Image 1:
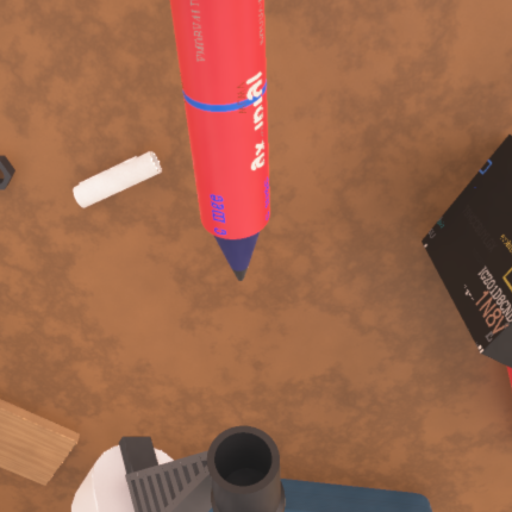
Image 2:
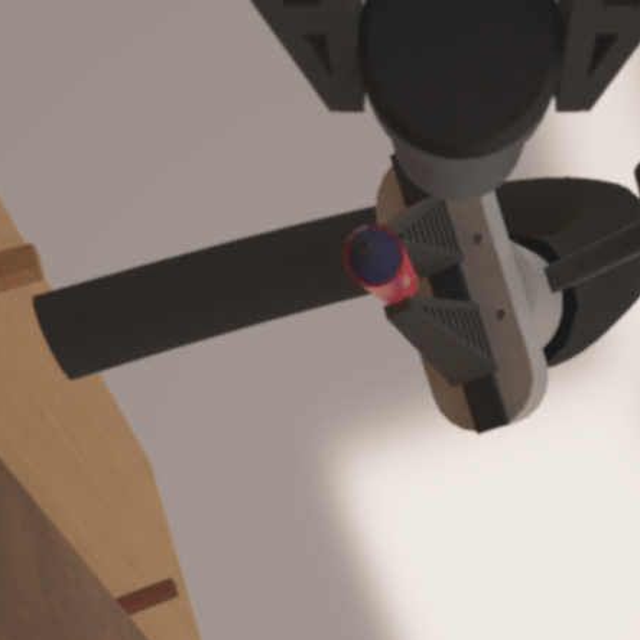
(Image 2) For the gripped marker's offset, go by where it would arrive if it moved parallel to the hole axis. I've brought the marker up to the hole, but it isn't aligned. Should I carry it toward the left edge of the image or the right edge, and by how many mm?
The right edge, 23.3 mm

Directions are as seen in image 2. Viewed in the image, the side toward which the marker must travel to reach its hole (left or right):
Right

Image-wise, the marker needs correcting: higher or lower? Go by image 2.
Higher

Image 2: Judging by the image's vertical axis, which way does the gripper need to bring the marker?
Up

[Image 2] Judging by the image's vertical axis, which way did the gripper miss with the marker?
Down
